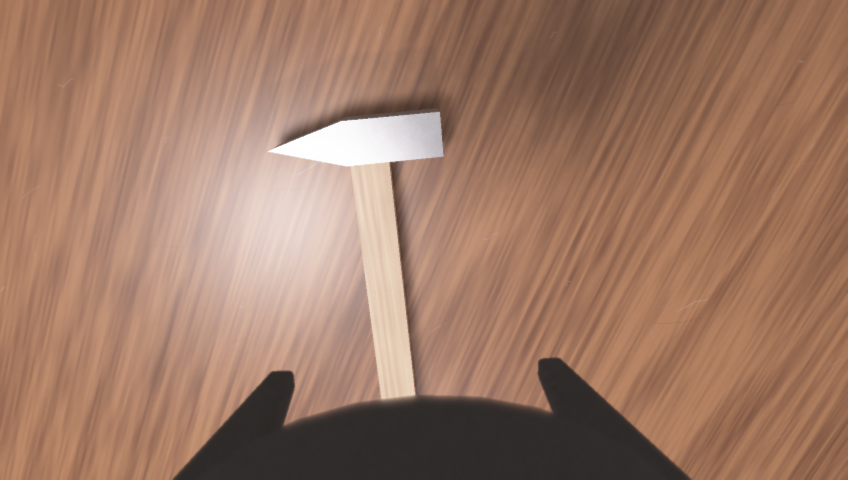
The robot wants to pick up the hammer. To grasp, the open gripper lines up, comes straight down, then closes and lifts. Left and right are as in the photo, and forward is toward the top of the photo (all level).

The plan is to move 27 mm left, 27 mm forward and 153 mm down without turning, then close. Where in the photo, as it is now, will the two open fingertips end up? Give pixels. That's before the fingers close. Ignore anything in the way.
(292, 170) and (419, 165)

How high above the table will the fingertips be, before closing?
11 mm

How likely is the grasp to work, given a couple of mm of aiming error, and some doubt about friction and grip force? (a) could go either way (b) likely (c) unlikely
b

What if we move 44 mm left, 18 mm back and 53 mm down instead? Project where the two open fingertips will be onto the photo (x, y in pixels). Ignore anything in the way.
(202, 346) and (381, 338)

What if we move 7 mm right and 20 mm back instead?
(323, 443) and (557, 431)
